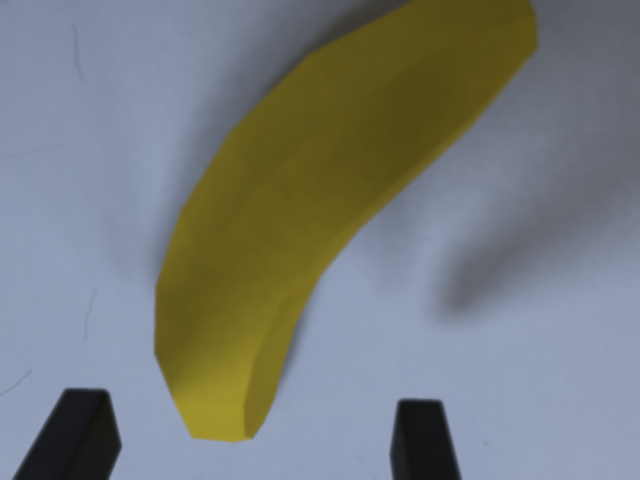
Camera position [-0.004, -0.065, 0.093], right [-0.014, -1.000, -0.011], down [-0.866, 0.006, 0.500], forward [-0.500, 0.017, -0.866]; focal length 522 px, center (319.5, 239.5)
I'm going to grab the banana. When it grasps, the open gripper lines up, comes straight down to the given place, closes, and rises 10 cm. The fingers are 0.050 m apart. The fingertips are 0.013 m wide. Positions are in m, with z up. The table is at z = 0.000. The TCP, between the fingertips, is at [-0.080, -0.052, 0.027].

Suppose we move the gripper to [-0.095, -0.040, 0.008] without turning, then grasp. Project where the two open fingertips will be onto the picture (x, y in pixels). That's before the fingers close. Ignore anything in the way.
[111, 395] and [330, 401]

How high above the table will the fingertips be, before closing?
0.008 m

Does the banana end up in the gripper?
Yes.
